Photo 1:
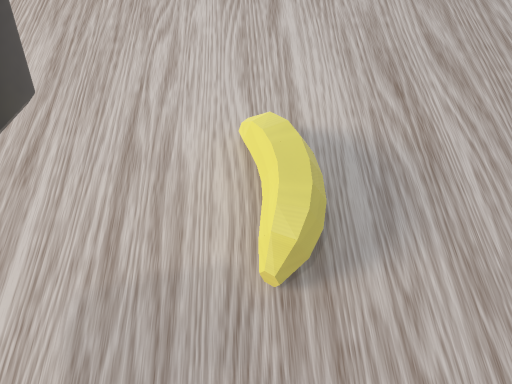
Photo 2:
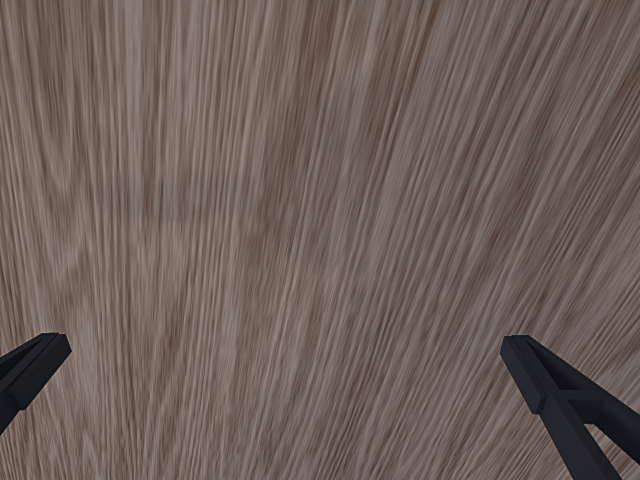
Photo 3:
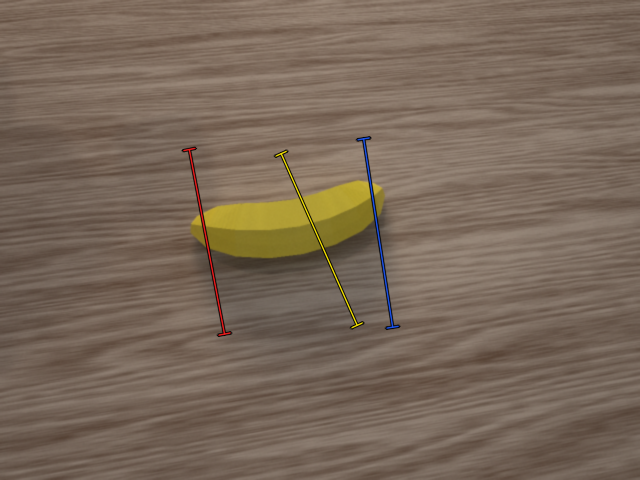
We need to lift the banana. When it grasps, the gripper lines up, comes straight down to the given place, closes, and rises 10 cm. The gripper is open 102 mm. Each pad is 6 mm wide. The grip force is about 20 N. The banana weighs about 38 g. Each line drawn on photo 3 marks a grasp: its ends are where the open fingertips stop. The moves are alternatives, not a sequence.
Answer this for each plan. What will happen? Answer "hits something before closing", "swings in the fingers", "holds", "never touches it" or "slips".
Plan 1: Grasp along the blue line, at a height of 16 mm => slips
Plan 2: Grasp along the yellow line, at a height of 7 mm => holds
